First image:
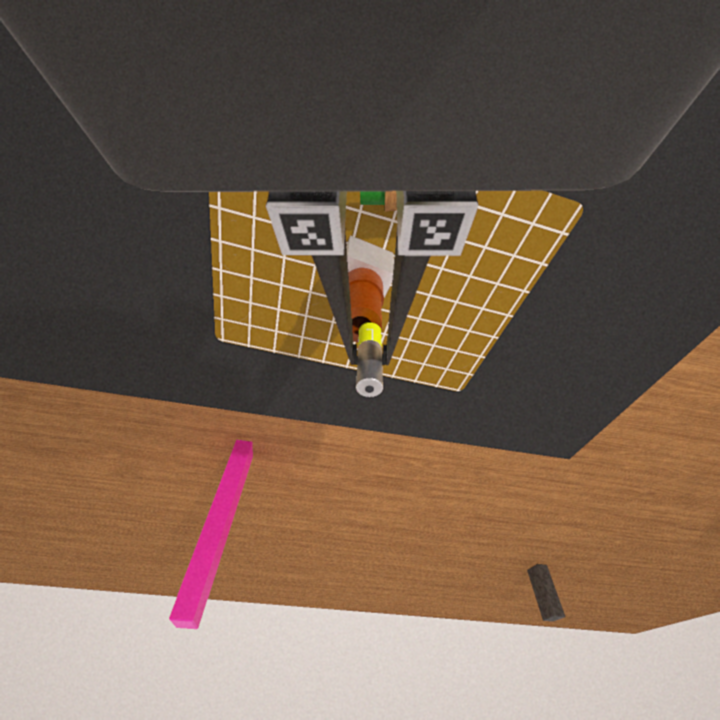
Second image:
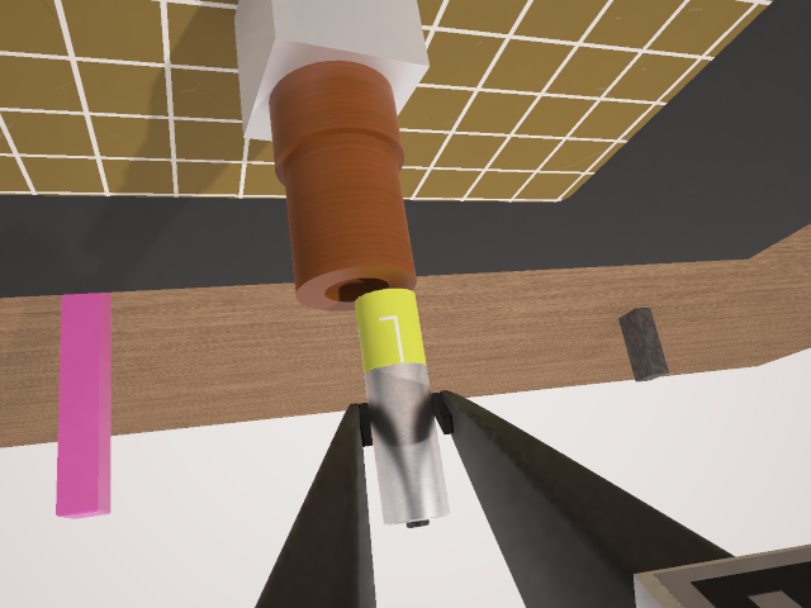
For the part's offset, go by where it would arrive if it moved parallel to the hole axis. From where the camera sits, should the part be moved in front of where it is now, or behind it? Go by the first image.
in front
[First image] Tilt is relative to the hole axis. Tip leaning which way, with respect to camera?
Toward the camera.
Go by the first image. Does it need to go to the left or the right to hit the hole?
left
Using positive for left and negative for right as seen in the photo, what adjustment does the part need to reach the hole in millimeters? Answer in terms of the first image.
+6.3 mm
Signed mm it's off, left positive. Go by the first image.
-6.3 mm
